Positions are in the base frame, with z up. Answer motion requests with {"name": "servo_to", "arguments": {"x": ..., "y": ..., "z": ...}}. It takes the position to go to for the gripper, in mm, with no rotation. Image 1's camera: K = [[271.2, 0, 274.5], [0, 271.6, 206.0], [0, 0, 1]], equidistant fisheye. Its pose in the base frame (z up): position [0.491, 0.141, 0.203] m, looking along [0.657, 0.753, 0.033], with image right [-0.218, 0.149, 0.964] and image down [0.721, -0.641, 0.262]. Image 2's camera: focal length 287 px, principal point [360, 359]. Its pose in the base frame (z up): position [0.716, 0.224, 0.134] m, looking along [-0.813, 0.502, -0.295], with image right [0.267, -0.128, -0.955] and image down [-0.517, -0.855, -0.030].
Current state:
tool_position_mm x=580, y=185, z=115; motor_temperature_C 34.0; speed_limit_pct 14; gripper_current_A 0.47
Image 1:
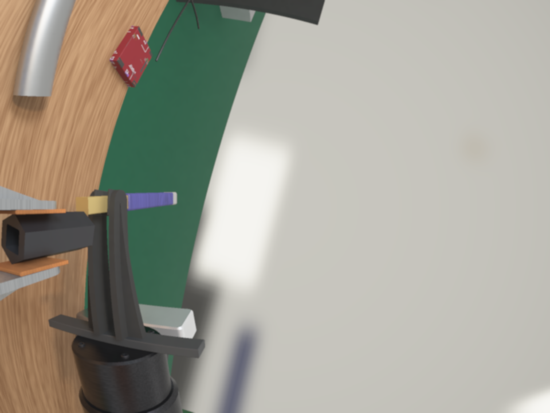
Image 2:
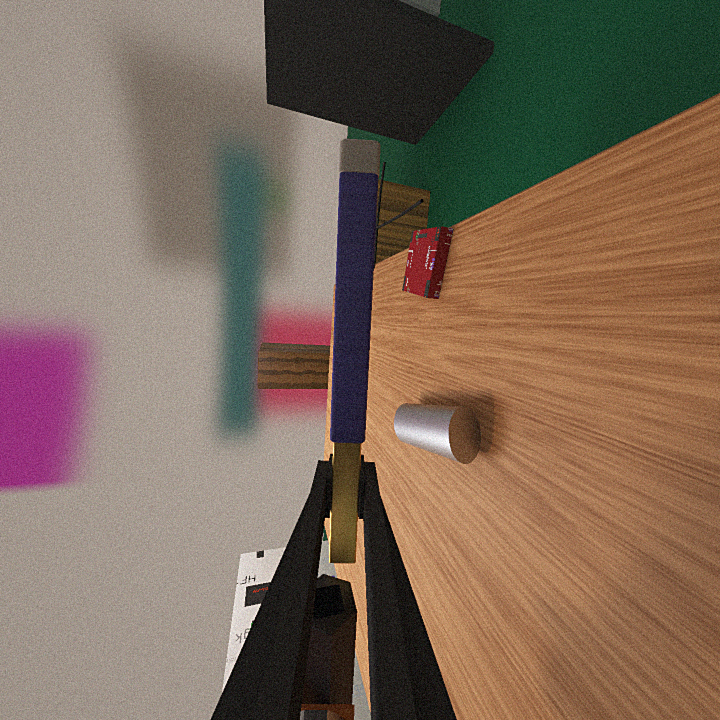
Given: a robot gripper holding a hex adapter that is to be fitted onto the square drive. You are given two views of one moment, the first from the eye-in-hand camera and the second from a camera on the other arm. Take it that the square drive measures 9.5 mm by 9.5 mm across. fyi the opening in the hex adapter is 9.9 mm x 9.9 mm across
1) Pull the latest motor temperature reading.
34.0 C
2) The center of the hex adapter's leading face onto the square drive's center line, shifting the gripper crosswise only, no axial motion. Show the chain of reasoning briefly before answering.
Now at x=580, y=185, z=115
Move by x=-8, y=7, z=-7
x: 580 - 8 = 572
y: 185 + 7 = 192
z: 115 - 7 = 108
Final answer: {"name": "servo_to", "arguments": {"x": 572, "y": 192, "z": 108}}
